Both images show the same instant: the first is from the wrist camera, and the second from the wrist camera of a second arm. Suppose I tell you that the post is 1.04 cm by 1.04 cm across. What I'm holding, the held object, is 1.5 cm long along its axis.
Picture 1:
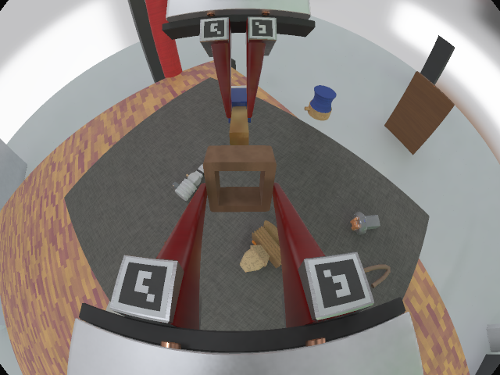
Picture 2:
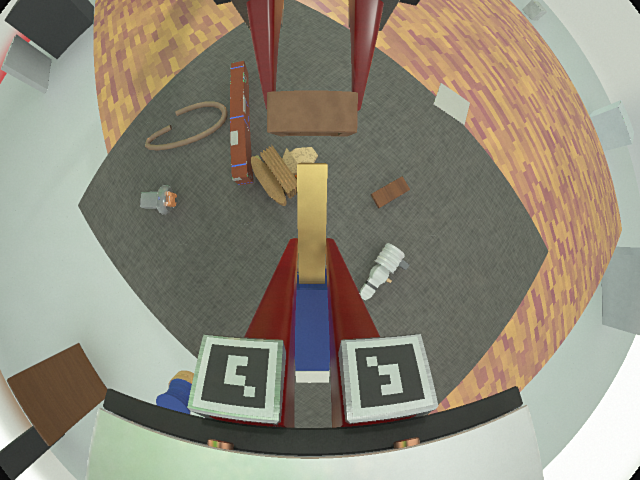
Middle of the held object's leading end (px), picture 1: (239, 171)
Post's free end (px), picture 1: (239, 140)
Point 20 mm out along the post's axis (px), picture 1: (239, 161)
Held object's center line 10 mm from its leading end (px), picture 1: (239, 183)
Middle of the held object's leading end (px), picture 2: (312, 134)
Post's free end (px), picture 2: (312, 163)
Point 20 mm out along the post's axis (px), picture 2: (312, 109)
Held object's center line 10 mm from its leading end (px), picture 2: (313, 110)
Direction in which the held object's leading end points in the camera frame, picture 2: [-0.01, 0.93, 0.37]
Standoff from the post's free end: 11.6 mm
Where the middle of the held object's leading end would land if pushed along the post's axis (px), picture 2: (312, 161)
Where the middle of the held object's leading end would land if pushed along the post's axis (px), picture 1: (239, 159)
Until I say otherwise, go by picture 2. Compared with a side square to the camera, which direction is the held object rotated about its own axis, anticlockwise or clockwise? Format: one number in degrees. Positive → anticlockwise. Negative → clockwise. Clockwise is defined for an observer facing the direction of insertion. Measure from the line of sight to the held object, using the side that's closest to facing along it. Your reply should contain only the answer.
-1.4
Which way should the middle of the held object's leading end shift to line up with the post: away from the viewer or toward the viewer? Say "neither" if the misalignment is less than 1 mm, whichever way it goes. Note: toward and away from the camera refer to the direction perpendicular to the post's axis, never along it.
Toward
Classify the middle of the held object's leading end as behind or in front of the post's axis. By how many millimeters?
12.0 mm behind
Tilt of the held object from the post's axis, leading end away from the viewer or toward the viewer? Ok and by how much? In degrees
0.0°
